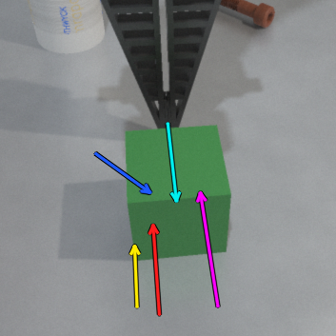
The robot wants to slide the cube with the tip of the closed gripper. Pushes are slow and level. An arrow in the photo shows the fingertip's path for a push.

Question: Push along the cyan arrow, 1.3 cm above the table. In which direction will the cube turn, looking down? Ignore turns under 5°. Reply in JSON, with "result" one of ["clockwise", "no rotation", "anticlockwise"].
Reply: {"result": "no rotation"}
